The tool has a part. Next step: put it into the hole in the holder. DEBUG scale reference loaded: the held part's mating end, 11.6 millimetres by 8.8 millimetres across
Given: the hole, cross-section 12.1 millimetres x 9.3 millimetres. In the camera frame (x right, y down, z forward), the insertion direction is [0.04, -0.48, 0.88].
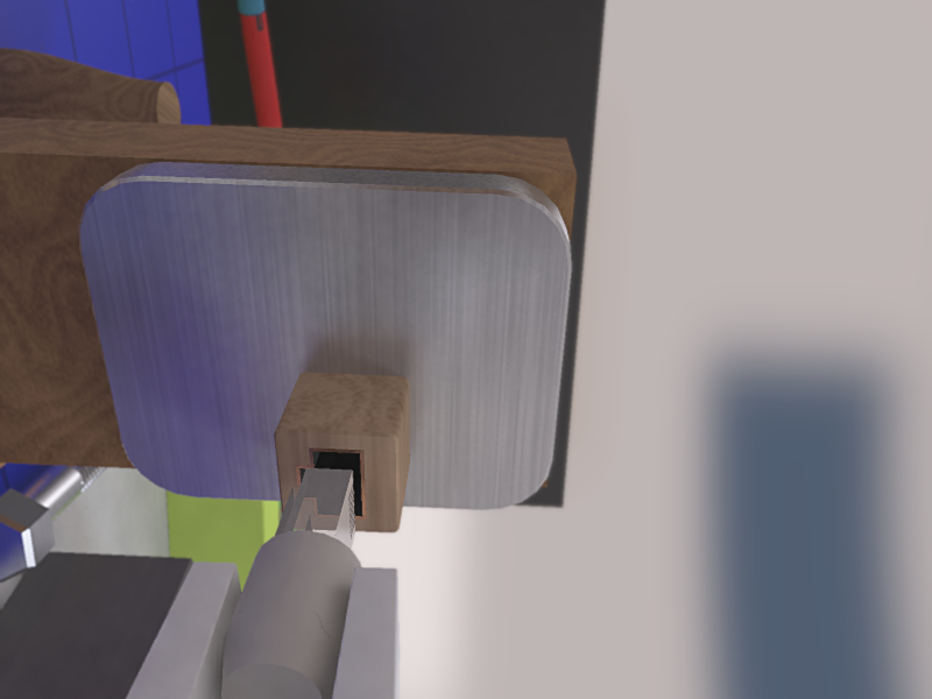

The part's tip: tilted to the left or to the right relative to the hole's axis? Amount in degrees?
0°

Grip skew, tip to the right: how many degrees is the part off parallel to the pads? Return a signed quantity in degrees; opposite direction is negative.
2

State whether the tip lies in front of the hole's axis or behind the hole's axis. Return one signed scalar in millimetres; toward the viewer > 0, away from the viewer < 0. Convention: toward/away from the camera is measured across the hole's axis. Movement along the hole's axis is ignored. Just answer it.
1.0

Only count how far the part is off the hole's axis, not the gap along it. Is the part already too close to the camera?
Yes

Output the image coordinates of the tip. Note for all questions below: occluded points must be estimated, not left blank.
[331, 500]

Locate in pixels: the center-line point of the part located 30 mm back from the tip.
[282, 667]

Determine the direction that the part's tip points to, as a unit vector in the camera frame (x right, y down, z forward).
[0.04, -0.48, 0.88]

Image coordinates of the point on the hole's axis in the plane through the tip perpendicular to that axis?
[332, 505]

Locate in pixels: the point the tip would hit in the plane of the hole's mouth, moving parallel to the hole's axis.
[337, 479]

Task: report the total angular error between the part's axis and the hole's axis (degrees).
0°

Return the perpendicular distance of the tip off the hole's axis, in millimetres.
1.0 mm
